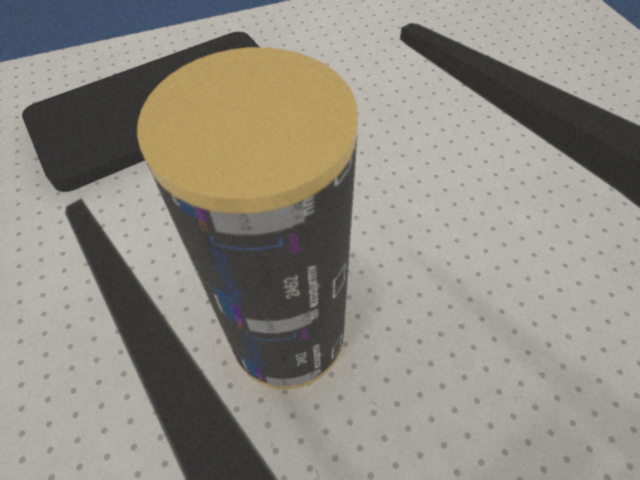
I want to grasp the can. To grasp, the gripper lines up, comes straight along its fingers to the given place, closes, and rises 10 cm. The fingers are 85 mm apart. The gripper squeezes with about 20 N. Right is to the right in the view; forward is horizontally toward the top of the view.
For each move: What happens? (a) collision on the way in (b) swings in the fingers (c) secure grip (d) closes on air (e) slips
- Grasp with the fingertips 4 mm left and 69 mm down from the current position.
c
